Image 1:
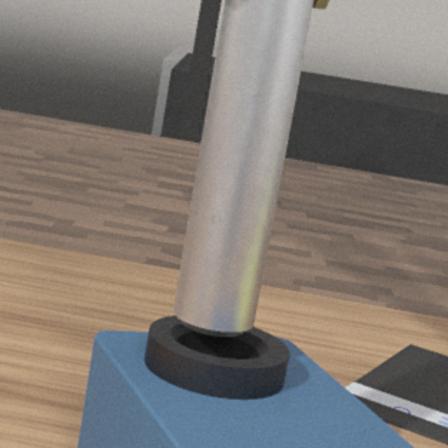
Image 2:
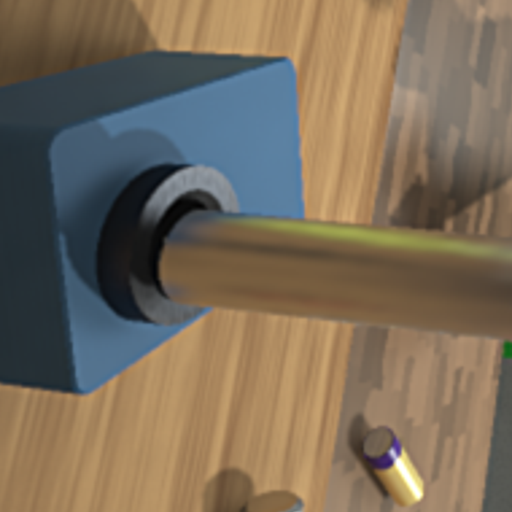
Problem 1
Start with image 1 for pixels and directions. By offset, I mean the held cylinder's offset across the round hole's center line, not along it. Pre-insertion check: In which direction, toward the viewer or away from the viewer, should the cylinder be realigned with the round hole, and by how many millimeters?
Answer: Toward the viewer, 3.5 mm
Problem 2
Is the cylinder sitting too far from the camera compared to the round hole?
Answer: Yes
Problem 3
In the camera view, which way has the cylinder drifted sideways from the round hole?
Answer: To the left
